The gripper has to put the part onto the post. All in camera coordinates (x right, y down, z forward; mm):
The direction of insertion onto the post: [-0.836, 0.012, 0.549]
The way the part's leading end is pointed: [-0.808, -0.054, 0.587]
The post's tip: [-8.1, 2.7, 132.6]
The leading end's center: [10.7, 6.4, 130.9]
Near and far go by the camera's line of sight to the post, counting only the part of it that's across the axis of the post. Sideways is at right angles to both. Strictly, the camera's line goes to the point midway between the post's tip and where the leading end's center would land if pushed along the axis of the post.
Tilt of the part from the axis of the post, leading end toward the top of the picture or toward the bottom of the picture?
Up
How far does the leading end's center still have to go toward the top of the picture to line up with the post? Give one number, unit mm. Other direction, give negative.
3.5
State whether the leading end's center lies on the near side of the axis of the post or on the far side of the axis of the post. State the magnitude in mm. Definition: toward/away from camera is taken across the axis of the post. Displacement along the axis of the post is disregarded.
9.0 mm to the far side
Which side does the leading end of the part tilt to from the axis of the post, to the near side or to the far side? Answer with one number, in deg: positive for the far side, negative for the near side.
3
